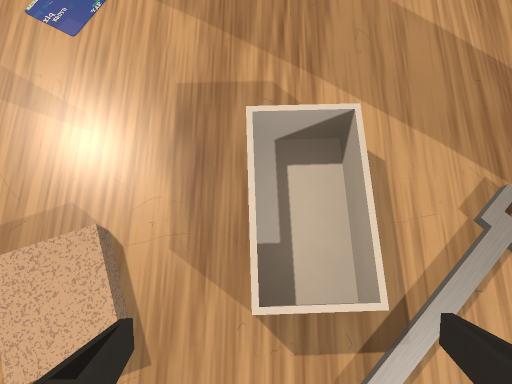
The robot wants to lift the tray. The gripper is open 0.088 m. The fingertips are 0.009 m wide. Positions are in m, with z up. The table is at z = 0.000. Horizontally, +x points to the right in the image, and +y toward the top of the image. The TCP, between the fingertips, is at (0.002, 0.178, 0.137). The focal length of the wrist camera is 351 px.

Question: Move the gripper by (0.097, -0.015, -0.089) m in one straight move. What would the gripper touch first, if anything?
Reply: Nothing

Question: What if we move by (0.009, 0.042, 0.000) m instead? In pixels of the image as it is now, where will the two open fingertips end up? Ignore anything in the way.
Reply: (176, 192) and (448, 189)

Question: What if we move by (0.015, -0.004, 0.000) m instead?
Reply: (186, 350) and (496, 344)

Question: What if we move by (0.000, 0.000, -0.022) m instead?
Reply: (153, 328) and (408, 324)
